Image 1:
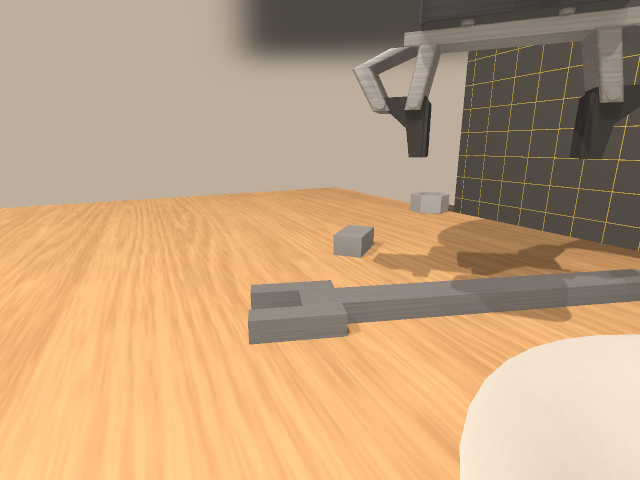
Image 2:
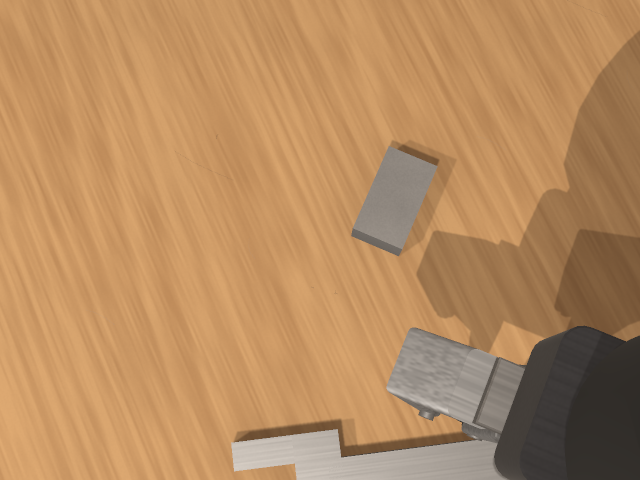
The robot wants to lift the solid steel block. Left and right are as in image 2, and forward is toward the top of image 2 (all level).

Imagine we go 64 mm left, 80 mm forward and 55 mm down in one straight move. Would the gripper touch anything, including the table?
No.
